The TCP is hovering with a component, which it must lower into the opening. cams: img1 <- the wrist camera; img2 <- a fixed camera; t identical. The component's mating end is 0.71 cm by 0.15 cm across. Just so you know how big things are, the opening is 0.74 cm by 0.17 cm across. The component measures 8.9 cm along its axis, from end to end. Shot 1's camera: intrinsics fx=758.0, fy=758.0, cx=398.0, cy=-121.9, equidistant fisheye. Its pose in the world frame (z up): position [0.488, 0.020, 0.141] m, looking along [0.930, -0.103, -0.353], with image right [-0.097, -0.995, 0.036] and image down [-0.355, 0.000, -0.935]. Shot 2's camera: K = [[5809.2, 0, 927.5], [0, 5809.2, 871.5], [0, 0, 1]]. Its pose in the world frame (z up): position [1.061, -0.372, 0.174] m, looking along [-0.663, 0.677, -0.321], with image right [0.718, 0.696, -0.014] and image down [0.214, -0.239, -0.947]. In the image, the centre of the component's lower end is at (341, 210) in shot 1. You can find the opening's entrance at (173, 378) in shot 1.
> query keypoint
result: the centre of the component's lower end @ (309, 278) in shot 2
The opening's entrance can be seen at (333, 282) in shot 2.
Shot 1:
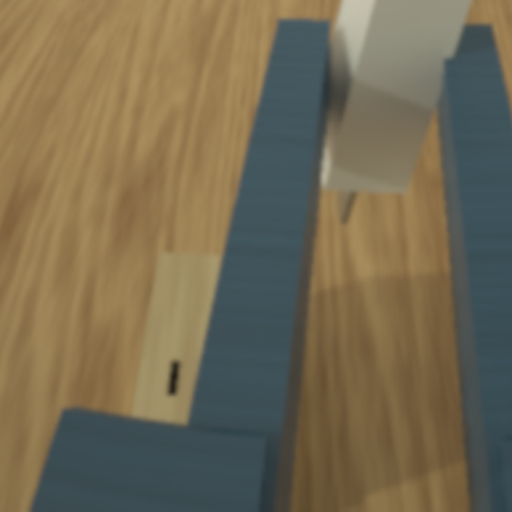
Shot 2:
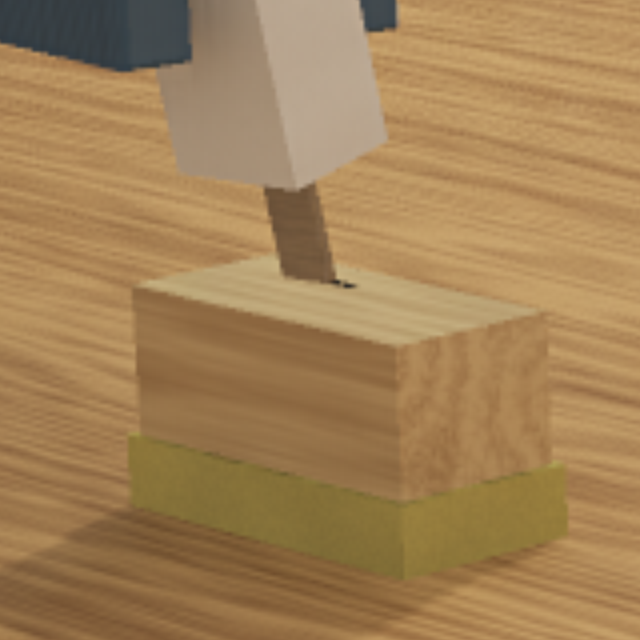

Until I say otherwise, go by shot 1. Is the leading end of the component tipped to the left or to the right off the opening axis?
Left
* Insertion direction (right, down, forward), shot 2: [0.01, 0.95, 0.32]
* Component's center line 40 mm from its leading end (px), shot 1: (392, 36)
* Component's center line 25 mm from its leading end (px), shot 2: (261, 58)

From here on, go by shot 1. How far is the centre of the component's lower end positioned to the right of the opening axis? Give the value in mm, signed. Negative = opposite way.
33.4

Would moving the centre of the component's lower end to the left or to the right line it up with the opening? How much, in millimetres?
Left, 33.4 mm

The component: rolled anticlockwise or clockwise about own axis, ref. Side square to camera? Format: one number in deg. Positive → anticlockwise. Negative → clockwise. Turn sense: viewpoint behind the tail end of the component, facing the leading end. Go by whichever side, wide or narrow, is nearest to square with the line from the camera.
19
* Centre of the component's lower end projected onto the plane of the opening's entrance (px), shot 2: (314, 372)

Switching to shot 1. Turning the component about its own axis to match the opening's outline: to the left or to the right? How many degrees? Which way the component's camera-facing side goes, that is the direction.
Left, 6°
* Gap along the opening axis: 10.3 mm

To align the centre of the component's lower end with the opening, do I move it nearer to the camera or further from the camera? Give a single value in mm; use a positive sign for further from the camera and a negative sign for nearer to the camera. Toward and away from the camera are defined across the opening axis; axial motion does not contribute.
-27.3

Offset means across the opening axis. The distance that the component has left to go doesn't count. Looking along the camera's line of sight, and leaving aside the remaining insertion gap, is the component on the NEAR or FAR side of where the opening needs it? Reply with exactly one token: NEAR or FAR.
FAR

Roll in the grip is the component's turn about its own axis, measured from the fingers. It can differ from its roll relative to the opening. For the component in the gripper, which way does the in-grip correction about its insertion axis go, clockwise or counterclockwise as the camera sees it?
clockwise

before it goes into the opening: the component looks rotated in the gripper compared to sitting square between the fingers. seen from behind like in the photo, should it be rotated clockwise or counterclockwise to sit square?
clockwise
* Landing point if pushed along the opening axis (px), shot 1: (342, 246)
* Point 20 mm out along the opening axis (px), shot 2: (325, 109)
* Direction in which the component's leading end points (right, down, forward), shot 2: [0.15, 0.88, 0.46]
